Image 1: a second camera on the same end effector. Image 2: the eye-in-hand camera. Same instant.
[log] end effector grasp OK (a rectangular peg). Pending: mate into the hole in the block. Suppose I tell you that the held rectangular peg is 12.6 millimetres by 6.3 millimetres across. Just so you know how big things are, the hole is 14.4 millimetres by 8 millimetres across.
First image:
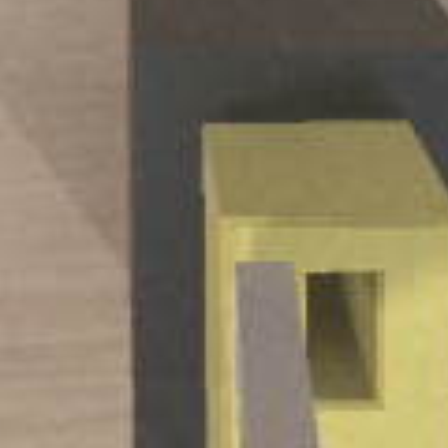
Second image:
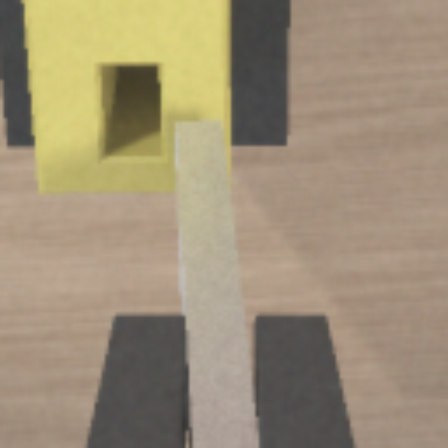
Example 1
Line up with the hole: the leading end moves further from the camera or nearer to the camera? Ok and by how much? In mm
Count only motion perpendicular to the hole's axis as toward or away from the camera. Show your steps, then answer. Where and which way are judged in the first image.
The first image: leading end at (264, 319), hole at (342, 339)
The second image: leading end at (198, 160), hole at (131, 114)
Let g be the gap along the axis, d the offset away from the first image's camera, and s the offset to the right in the first image
s ≈ -7.8 mm
In the first image it looks -4.1 mm out along the axis: 0.45 g + 0.89 d + 0.04 s = -4.1
In the second image it looks 5.1 mm out along the axis: 0.47 g - 0.81 d + 0.34 s = 5.1
Solving: g = 4.9 mm, d = -6.7 mm
=> 6.7 mm further
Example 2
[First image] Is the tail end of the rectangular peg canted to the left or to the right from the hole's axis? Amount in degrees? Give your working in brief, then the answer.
Leading end at (264, 319)
20 mm back along its center line: (273, 416)
If it were straight, that would be at (285, 420)
The difference has a component of 10.8 px to the left
At about 10.47 px/mm, that's 10.8 / 10.47 = 1.0 mm
Its tail end leans asin(1.0 / 20) = 3° that way, so its leading end points to the right
=> 3° left
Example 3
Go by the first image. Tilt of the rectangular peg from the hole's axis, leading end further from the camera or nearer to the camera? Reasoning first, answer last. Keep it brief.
If it were straight, the rectangular peg would be seen about 26° from end-on
It's seen about 24° from end-on
Its tail end leans 26 - 24 = 2° nearer to the camera, so its leading end points further from the camera
=> further
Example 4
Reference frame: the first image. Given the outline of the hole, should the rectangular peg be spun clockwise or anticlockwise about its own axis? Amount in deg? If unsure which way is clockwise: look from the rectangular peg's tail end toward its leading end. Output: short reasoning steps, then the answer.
Across its leading end, its midline runs from (235, 319) to (293, 320)
Matched to the hole, that would run from (235, 319) to (293, 320)
So it's rolled about 0°
=> 0°
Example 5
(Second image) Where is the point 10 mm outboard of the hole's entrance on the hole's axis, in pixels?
(126, 149)
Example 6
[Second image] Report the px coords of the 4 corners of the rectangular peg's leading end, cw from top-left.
(175, 120), (222, 119), (222, 198), (176, 200)
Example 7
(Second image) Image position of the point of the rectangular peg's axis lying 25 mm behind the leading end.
(207, 266)
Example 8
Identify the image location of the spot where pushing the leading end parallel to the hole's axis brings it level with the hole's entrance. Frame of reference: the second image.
(199, 142)
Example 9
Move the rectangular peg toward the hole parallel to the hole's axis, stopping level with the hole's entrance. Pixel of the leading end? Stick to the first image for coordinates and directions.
(259, 298)
